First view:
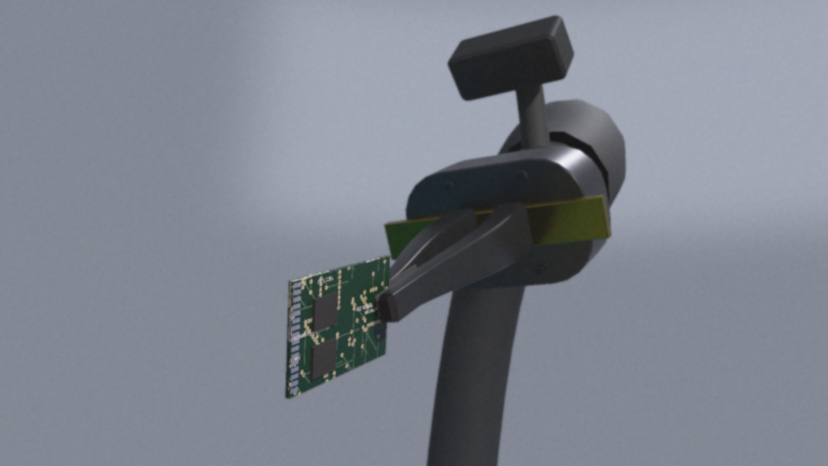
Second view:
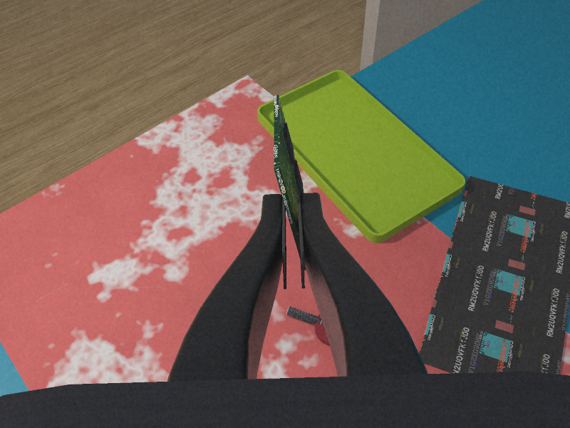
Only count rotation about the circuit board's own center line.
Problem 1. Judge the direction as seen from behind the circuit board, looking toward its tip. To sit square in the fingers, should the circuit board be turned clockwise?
yes
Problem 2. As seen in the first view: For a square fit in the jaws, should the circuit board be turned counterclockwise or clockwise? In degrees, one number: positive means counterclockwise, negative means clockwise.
+12
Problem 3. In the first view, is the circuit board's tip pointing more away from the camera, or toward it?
toward
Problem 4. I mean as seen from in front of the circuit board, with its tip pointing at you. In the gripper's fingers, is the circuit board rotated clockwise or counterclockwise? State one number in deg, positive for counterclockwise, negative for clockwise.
-12
